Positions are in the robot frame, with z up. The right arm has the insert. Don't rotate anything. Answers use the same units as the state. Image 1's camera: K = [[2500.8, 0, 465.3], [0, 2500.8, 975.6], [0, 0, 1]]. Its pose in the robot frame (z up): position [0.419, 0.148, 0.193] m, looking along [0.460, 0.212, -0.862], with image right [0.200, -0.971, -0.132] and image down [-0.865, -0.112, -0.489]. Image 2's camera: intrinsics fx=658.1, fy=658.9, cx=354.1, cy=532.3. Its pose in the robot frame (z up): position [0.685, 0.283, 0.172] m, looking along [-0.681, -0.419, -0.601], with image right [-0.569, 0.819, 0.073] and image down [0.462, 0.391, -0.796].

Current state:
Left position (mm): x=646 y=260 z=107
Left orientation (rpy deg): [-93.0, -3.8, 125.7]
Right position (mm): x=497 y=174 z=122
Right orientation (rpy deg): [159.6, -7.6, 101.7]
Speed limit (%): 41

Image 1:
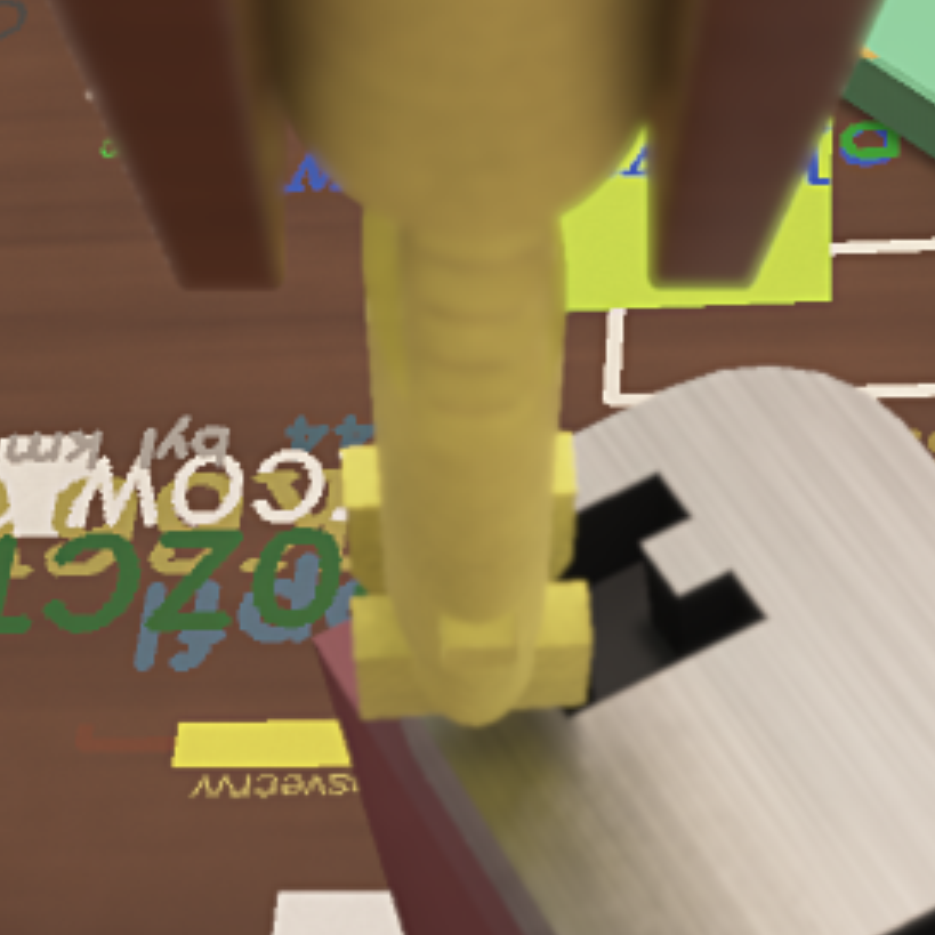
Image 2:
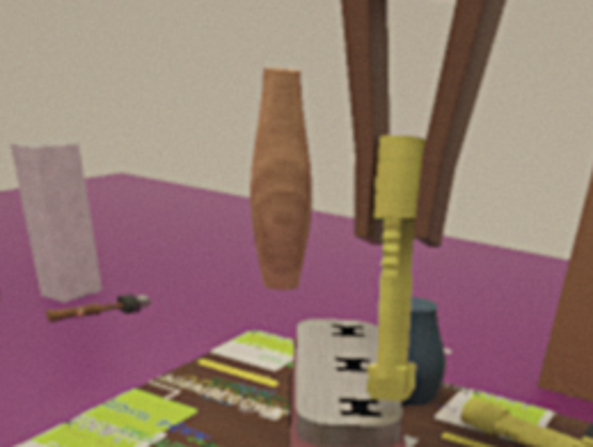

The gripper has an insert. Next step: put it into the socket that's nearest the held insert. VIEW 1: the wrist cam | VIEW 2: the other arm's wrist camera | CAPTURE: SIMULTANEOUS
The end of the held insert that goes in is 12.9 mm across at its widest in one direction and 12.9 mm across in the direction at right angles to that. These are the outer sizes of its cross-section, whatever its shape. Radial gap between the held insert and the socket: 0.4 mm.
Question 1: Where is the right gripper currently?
x=497 y=174 z=122

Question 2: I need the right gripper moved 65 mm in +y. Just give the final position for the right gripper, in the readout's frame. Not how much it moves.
x=497 y=239 z=122
